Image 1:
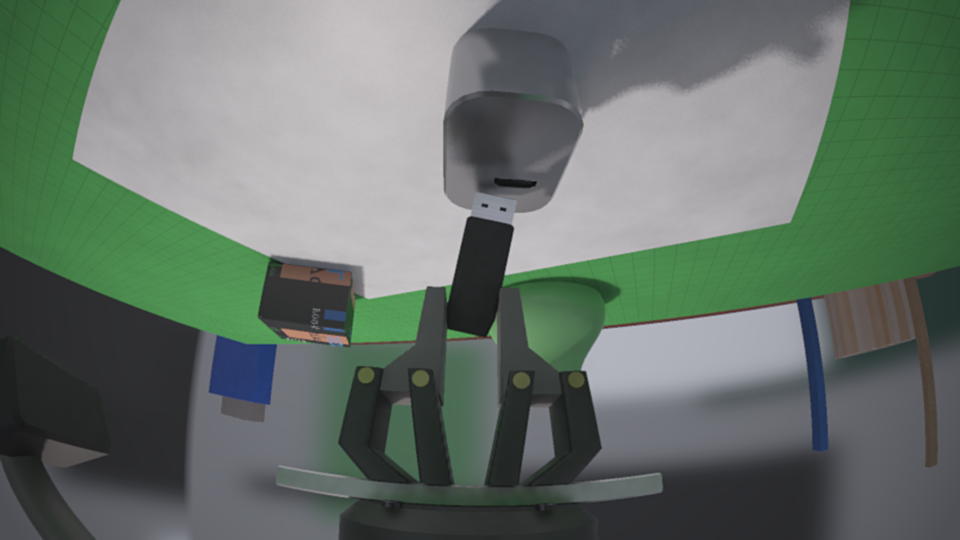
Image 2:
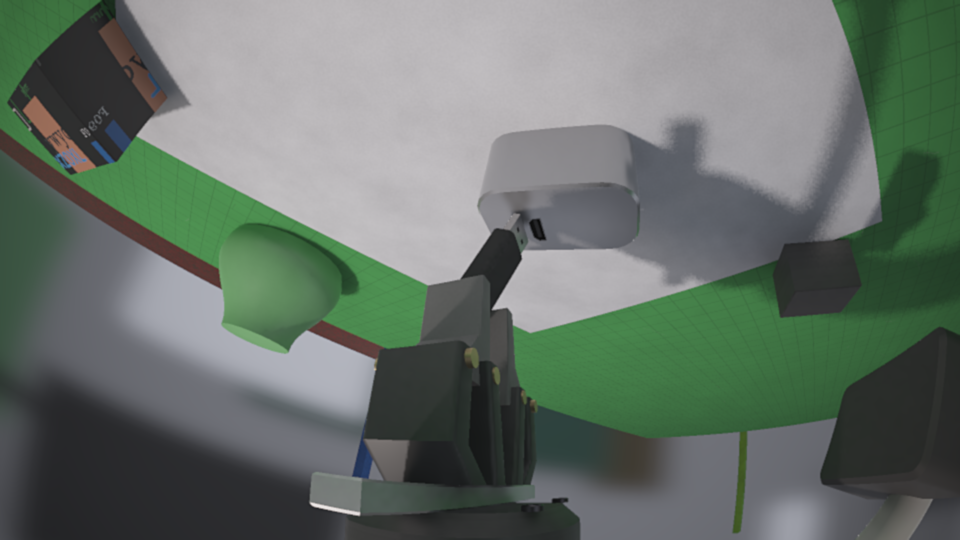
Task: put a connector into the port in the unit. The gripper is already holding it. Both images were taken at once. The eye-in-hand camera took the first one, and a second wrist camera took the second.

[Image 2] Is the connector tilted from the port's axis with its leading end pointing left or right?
Right
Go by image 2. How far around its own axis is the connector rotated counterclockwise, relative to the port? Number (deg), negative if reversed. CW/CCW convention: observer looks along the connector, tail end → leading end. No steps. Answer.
3
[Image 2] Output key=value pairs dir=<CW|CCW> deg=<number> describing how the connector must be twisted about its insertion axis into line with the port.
dir=CW deg=3
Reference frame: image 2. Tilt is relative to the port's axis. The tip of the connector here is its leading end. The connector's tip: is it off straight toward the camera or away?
Away, by 5°.
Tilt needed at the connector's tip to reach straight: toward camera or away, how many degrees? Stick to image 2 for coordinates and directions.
Toward, 5°
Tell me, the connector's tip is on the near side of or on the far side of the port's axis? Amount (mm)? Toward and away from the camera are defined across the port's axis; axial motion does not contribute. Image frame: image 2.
Near side, 3.8 mm
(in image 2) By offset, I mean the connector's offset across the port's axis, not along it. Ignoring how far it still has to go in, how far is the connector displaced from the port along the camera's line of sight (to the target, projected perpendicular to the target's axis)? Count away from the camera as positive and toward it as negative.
-3.8 mm
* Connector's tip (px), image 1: [496, 197]
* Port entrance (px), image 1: [515, 183]
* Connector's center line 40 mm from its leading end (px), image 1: [470, 313]
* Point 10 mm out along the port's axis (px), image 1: [515, 209]
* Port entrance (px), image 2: [537, 230]
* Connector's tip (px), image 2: [519, 227]
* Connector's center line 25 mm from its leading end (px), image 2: [487, 276]
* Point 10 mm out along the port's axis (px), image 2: [534, 251]
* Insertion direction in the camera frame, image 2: [0.18, -0.86, 0.47]
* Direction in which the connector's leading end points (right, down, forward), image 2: [0.48, -0.73, 0.48]
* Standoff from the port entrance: 2.5 mm
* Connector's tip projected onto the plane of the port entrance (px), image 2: [520, 221]
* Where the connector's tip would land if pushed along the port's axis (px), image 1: [496, 191]
